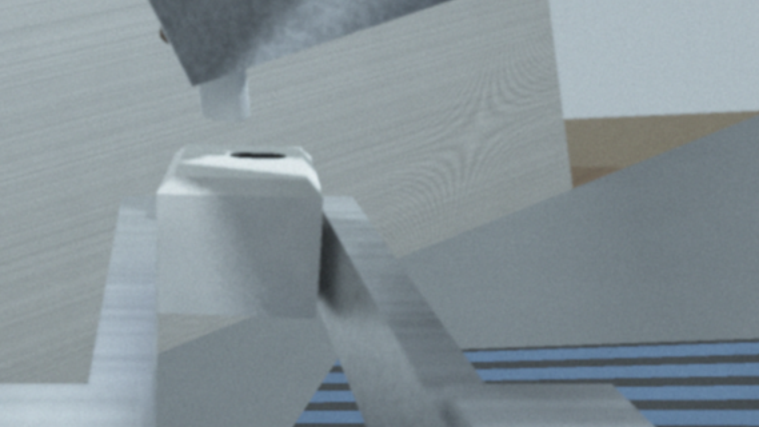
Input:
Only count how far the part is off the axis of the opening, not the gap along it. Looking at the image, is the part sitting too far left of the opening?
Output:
Yes

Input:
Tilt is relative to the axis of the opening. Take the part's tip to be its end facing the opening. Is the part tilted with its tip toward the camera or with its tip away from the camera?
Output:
It's tilted 19° with its tip away from the camera.

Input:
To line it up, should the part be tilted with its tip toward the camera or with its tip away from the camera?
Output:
Tilt it 19° with its tip toward the camera.

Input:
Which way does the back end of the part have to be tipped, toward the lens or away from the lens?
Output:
Away from the lens

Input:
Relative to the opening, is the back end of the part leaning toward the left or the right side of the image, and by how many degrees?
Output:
Toward the left side, 6 degrees

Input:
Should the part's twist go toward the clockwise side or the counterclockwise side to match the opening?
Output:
counterclockwise
